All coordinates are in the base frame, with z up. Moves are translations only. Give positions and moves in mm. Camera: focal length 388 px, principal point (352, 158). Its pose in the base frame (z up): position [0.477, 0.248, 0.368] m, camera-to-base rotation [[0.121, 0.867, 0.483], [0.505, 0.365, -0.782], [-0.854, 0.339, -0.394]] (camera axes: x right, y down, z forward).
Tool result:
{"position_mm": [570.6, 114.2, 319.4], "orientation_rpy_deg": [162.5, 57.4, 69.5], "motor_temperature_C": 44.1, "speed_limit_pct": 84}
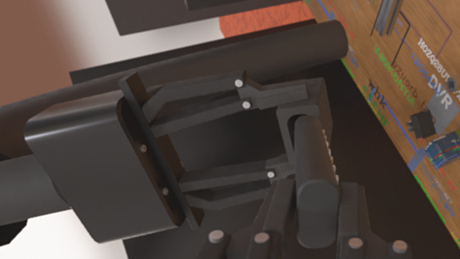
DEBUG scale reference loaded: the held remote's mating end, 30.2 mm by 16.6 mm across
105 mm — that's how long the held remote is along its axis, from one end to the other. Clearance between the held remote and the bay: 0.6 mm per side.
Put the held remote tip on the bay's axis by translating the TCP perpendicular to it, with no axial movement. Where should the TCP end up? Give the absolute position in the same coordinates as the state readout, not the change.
[574.2, 111.6, 323.8]
